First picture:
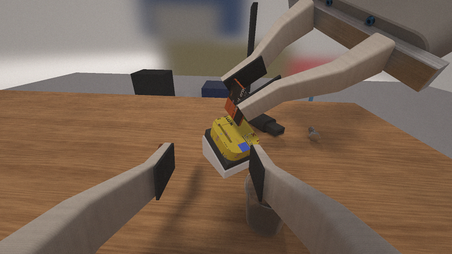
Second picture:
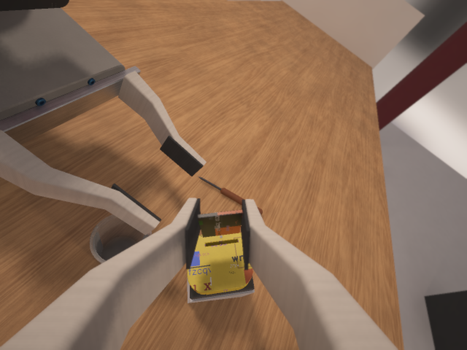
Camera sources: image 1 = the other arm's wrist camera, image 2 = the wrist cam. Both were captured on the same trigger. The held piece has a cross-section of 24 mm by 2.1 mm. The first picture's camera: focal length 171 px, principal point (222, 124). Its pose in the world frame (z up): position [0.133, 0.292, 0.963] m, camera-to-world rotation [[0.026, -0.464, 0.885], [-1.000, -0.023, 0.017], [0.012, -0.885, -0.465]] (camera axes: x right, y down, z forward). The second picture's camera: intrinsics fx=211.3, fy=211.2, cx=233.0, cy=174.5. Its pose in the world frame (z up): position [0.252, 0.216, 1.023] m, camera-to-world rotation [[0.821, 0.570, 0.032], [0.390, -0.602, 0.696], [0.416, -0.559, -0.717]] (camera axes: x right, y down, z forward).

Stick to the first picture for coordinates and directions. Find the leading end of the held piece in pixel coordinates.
(231, 116)
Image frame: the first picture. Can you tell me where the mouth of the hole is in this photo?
(225, 132)
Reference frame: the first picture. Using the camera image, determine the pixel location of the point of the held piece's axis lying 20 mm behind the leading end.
(238, 99)
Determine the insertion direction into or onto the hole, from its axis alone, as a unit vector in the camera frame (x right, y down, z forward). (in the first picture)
[-0.22, 0.66, 0.72]
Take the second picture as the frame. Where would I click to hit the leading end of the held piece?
(221, 233)
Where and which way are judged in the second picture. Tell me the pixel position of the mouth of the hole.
(221, 242)
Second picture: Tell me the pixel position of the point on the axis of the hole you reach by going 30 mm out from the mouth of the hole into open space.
(221, 228)
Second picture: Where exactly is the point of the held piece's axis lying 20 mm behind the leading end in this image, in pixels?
(220, 222)
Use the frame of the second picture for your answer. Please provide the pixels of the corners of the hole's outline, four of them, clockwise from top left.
(205, 243), (237, 238), (238, 242), (205, 246)
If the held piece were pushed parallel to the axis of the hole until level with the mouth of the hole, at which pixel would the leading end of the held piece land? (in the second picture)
(221, 244)
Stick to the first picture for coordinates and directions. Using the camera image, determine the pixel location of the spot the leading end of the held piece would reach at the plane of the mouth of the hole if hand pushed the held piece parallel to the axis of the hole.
(225, 132)
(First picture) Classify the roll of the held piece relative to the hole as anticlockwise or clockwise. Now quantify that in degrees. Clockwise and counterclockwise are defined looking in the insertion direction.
0°
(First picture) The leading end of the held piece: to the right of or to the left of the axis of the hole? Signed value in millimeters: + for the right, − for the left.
0.7
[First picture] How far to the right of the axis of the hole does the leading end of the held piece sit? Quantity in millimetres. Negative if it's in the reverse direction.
0.7
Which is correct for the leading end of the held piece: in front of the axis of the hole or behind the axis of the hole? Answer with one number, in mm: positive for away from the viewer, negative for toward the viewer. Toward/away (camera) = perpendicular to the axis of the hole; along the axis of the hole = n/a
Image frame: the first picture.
0.7
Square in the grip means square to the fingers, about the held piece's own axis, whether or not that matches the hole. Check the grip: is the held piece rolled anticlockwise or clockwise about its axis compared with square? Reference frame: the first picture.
anticlockwise
